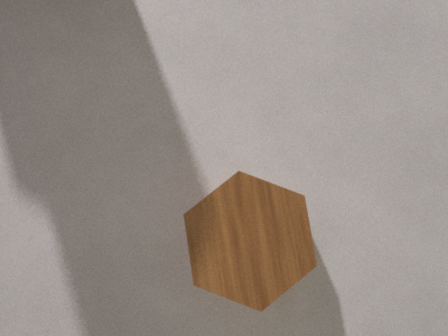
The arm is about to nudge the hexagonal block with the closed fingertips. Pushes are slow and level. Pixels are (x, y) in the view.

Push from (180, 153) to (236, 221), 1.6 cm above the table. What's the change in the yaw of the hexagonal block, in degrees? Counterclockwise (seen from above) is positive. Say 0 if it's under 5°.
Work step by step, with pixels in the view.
In the view, it goes mostly down.
The center of mass is at (249, 241).
The push's line passes through the center of mass.
Pushing down, through the center of mass, slides it with almost no turn.
Answer: 0
